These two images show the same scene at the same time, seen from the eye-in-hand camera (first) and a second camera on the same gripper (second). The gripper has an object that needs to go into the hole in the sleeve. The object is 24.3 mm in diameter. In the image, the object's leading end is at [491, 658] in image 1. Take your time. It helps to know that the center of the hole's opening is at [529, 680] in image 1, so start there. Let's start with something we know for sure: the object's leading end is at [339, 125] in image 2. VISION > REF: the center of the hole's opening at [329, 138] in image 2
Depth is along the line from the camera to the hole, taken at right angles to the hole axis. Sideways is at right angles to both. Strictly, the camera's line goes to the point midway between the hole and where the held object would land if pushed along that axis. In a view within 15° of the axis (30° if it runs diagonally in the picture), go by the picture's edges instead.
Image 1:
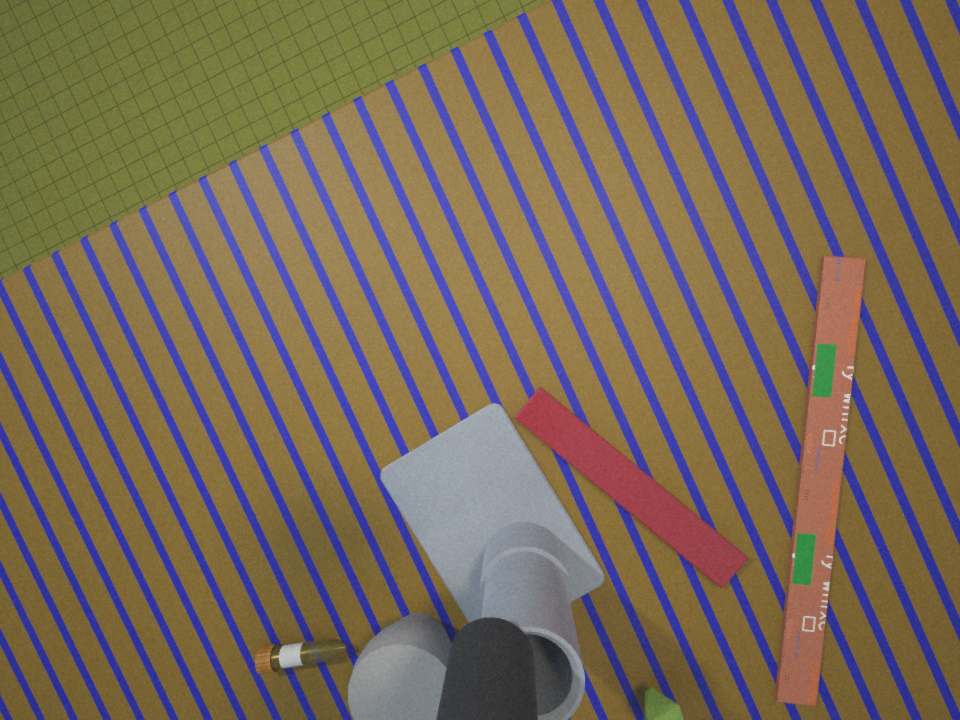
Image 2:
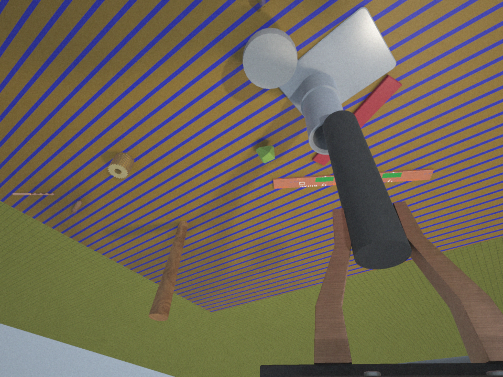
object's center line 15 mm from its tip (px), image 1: [489, 693]
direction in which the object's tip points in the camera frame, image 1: [0.06, -0.06, 1.00]
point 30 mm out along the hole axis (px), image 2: [336, 163]
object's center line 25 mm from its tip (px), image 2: [346, 145]
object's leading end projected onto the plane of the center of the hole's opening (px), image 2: [339, 124]
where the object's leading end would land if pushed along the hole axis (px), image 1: [491, 656]
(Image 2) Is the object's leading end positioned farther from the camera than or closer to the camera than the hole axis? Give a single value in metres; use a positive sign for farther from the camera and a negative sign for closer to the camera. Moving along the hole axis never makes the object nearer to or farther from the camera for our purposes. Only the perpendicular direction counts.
-0.0090
